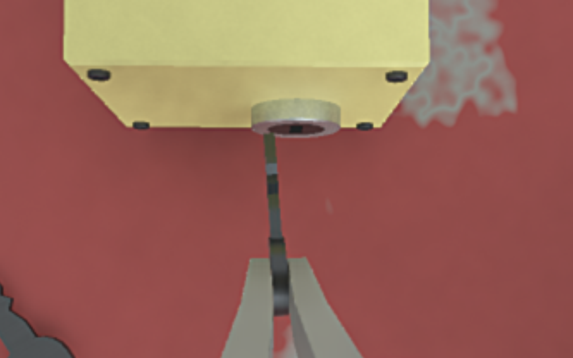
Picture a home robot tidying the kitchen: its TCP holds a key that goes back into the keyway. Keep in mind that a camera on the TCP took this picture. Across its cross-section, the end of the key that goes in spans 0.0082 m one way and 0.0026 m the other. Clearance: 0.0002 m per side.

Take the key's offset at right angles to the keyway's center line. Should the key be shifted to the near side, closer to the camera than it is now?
No
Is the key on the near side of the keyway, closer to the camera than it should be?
Yes
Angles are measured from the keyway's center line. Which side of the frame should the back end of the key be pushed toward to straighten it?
Left
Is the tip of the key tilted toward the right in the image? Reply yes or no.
no
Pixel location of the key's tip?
(268, 133)
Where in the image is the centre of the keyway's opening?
(296, 129)
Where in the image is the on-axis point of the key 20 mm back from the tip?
(274, 217)
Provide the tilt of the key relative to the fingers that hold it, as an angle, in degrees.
71 deg
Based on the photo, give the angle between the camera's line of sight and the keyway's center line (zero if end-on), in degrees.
78 deg
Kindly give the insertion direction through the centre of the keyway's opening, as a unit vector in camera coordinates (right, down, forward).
[0.00, -1.00, 0.07]
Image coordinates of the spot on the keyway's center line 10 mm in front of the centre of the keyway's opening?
(296, 169)
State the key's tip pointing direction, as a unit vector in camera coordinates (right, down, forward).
[-0.07, -1.00, 0.05]
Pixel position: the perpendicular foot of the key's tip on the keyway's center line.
(296, 138)
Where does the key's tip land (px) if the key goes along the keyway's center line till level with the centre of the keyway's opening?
(268, 124)
